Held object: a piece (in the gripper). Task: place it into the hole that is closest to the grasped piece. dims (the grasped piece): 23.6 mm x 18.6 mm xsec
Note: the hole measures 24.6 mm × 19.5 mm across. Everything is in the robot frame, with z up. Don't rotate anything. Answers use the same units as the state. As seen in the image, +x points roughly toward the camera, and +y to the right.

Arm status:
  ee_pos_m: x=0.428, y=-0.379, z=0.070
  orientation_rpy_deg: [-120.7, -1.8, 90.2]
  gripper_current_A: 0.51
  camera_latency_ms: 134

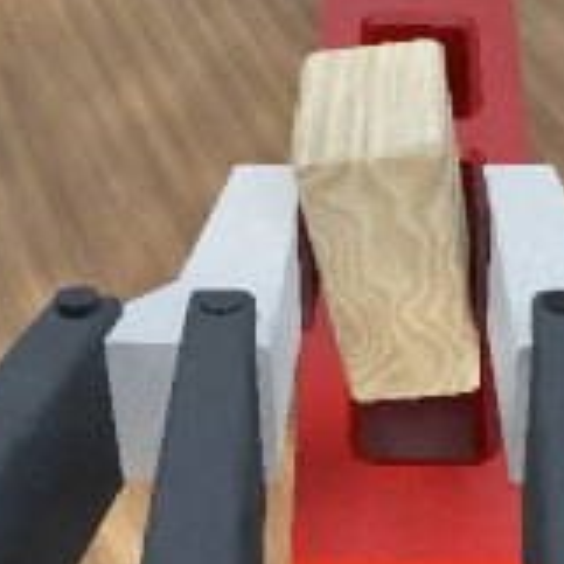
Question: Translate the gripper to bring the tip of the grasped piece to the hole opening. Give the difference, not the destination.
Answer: x=0.001, y=0.002, z=-0.013

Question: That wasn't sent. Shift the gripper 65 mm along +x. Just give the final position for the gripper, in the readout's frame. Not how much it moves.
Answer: x=0.493, y=-0.379, z=0.070
